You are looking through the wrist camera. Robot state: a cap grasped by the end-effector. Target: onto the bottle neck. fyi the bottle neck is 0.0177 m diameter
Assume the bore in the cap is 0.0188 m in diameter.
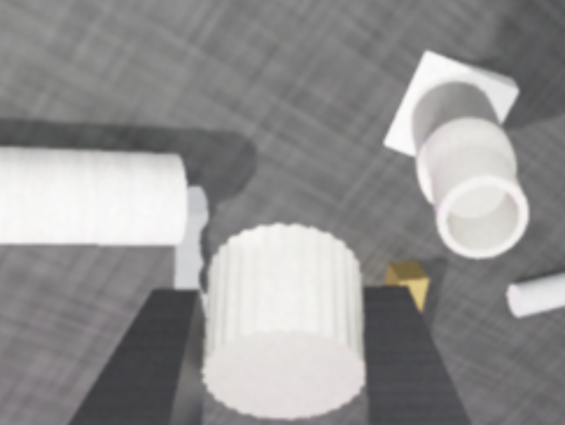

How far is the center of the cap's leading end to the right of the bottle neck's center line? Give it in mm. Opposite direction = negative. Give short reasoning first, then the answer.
Leading end at [285, 276], bottle neck at [483, 219]
Gap along the axis ≈ 31.1 mm
Pushed straight on, it lands at [291, 193]
Its miss has a component of 186.8 px to the left
Scale that way ≈ 5.16 px/mm
Offset = 186.8 / 5.16 = 36.2 mm
Answer: -36.2
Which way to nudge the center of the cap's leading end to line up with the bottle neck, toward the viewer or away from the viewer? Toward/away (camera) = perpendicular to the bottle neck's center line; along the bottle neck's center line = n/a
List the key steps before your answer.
Leading end at [285, 276], bottle neck at [483, 219]
Gap along the axis ≈ 31.1 mm
Pushed straight on, it lands at [291, 193]
Its miss has a component of 51.7 px toward the viewer
Scale that way ≈ 4.66 px/mm
Offset = 51.7 / 4.66 = 11.1 mm
Answer: Away
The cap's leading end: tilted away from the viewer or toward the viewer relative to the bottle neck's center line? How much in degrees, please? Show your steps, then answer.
Leading end at [285, 276]
10 mm back along its center line: [285, 325]
If it were straight, that would be at [282, 309]
The difference has a component of 18.2 px away from the viewer
At about 5.46 px/mm, that's 18.2 / 5.46 = 3.3 mm
Its back end leans asin(3.3 / 10) = 19° that way, so its leading end points toward the viewer
Answer: 19° toward
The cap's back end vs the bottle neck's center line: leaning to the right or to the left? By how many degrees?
2° left
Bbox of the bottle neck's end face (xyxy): [438, 177, 527, 258]
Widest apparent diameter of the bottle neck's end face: 91 px
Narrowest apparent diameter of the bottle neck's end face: 79 px
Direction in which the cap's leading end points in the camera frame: [-0.04, -0.81, 0.58]
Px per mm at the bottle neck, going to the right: 5.1
